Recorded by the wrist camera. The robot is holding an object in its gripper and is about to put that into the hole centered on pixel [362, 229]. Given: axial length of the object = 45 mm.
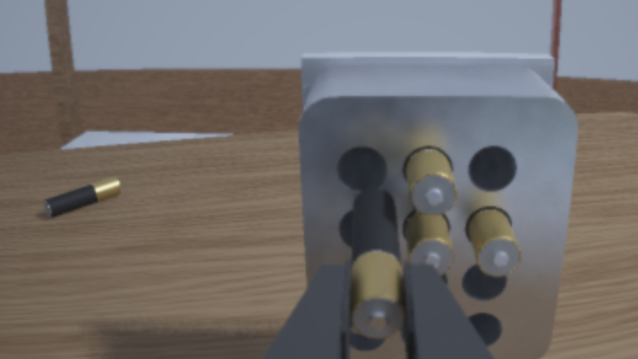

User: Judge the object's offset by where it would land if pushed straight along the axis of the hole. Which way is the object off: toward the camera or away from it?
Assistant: Toward the camera, 6.3 mm.

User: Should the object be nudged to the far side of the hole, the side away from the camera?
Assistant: Yes

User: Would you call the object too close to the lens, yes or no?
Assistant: Yes

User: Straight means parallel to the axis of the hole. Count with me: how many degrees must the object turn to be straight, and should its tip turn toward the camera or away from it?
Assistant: 4 degrees, away from the camera.

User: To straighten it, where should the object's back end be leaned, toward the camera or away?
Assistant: It should be leaned toward the camera.

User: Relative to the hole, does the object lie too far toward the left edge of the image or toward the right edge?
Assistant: It lies too far toward the right edge.

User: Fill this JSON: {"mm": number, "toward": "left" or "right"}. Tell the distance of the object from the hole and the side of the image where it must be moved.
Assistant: {"mm": 2.8, "toward": "left"}

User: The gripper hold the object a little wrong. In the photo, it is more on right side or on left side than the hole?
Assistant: Right side
